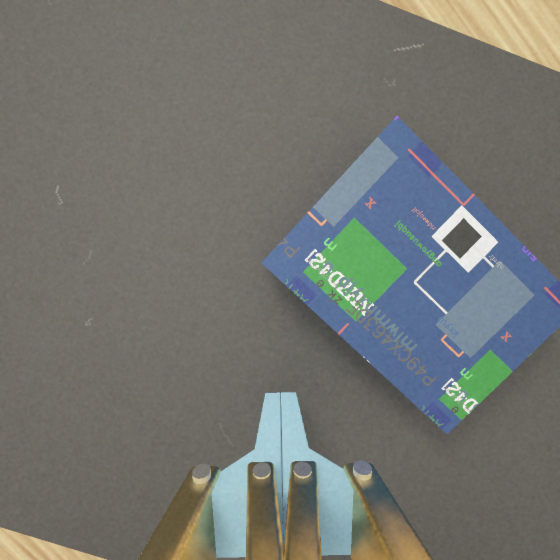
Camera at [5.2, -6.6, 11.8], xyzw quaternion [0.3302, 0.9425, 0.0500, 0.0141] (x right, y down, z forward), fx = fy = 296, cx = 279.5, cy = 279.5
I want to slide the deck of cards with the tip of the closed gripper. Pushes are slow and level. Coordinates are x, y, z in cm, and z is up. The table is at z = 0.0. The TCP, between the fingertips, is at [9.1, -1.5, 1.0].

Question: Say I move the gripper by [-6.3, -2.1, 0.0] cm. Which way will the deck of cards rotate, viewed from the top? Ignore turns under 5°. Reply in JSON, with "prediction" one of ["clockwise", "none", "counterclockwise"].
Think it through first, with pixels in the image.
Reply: The push goes from [281, 415] to [380, 272].
In the image, it goes mostly up.
The center of mass is at [411, 281].
The push's line passes left of the center of mass.
Pushing up, left of the center of mass, turns it clockwise.
Answer: {"prediction": "clockwise"}
